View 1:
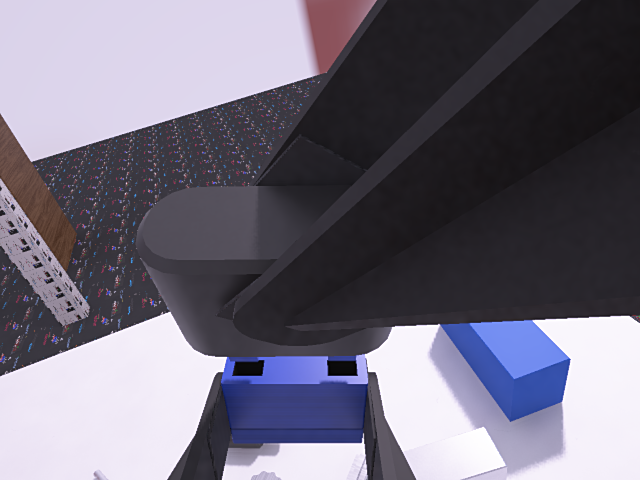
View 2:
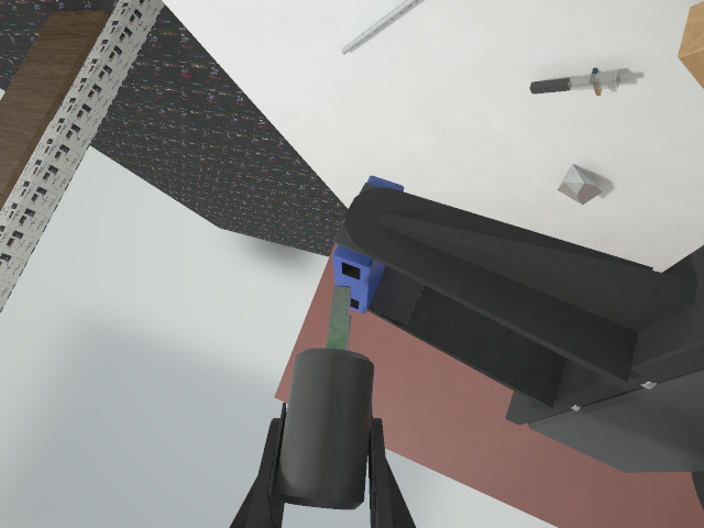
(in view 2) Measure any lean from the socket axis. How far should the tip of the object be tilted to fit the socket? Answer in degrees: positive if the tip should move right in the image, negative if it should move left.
+16°

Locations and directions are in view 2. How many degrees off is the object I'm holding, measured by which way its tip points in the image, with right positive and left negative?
-16°
